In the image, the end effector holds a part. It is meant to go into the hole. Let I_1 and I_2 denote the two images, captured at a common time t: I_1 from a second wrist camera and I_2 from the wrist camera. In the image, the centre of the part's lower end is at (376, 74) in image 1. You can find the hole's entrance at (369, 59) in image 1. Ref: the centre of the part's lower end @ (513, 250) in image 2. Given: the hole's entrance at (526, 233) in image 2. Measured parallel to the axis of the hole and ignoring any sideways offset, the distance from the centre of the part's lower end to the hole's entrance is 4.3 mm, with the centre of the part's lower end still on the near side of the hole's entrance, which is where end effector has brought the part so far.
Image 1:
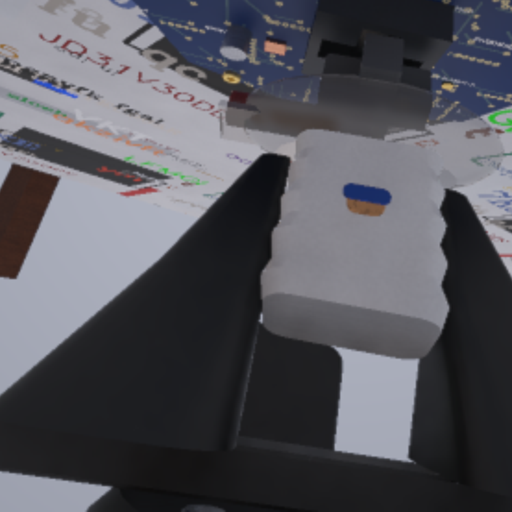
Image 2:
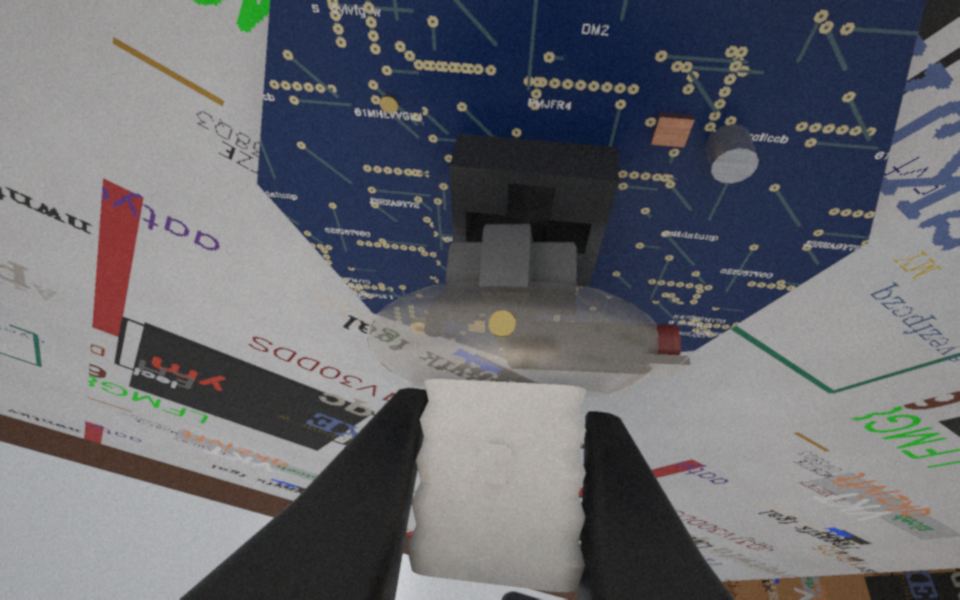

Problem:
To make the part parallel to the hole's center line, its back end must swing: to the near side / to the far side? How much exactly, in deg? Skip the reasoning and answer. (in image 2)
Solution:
near side, 19.4°

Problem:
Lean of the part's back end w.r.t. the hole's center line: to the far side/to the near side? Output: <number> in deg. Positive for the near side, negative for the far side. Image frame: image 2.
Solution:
-19.4

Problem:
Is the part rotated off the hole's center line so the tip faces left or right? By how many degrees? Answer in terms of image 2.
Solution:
left, 3.5°

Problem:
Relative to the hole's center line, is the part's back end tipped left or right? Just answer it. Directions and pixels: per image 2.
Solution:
right

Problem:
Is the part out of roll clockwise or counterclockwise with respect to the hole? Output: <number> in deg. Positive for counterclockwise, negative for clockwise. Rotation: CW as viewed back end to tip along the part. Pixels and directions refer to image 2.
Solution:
7.6

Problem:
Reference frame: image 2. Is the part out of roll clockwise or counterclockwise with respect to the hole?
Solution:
counterclockwise

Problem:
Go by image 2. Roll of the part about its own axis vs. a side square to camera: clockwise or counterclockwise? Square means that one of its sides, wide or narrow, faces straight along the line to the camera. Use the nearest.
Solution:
counterclockwise

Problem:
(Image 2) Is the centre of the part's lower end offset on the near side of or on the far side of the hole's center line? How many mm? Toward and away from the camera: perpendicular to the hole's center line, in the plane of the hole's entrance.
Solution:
far side, 1.1 mm

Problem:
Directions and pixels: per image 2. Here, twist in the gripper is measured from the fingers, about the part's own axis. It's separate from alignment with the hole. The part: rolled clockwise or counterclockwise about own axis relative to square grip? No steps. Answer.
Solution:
counterclockwise

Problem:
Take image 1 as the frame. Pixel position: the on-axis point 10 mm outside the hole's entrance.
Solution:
(364, 94)

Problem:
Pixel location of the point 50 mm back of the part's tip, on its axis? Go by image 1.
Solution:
(354, 270)

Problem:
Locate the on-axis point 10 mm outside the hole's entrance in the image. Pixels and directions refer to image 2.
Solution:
(522, 269)

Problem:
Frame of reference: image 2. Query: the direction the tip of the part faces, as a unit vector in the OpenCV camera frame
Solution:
[0.07, -0.94, 0.32]

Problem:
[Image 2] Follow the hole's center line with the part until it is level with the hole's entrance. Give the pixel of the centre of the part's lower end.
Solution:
(515, 236)

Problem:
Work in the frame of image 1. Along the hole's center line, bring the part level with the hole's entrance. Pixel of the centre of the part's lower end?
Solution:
(378, 59)

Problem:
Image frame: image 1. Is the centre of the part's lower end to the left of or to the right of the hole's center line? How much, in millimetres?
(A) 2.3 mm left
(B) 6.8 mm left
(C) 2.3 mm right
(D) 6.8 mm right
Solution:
C

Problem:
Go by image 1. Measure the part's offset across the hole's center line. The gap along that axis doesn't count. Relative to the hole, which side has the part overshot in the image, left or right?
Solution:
Right
